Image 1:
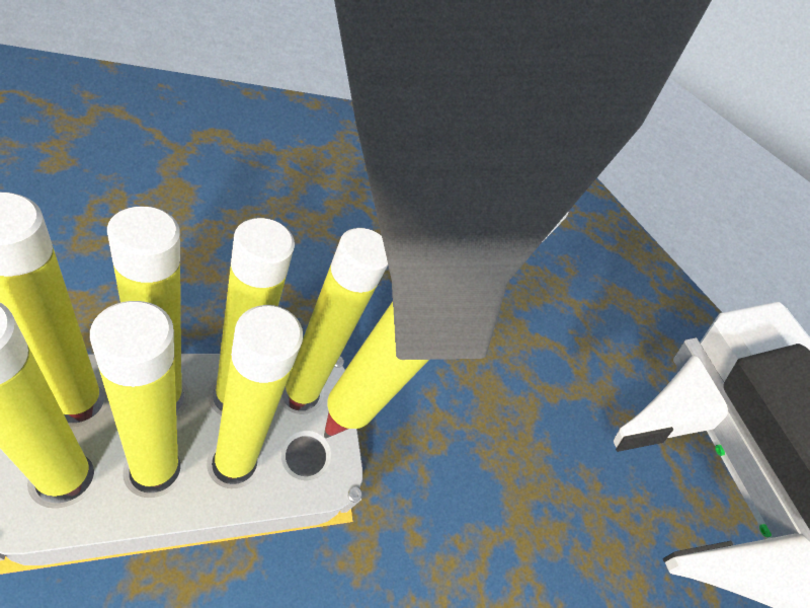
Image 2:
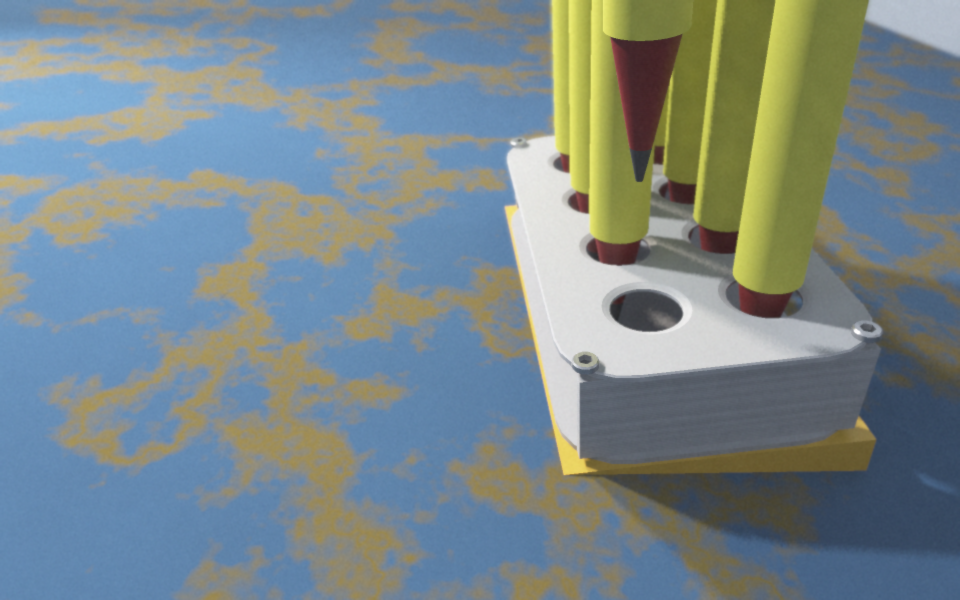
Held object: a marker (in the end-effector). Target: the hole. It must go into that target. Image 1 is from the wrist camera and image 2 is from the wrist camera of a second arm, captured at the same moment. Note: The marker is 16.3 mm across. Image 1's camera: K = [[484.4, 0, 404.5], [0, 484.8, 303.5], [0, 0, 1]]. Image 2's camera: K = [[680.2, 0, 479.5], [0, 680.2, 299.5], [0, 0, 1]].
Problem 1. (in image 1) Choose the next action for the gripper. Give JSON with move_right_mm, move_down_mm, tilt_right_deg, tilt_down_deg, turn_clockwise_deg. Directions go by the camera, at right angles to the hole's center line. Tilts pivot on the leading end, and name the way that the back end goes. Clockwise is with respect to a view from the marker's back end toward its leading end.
{"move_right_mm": -1.0, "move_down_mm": -3.6, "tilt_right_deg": -2, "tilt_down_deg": -1, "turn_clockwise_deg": 0}

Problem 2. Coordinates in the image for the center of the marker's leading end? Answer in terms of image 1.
(325, 436)

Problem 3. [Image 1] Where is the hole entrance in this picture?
(306, 454)

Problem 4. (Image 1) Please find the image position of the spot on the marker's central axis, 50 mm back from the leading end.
(368, 383)

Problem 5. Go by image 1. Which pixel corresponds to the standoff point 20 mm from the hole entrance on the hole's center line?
(316, 439)

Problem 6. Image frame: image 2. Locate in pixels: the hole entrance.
(646, 306)

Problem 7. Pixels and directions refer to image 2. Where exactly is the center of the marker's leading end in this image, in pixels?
(639, 180)

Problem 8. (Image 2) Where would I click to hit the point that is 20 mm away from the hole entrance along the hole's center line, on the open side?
(651, 237)

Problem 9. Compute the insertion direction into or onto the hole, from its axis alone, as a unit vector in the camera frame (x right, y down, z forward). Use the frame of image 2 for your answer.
[0.08, 0.81, 0.58]

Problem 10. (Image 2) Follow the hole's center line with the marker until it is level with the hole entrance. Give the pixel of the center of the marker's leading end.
(631, 309)

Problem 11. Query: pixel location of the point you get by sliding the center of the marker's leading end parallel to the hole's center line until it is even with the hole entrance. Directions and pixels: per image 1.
(307, 463)

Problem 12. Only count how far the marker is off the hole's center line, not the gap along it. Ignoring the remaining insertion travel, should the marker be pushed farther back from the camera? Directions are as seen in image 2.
Yes.

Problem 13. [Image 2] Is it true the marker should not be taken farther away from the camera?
No
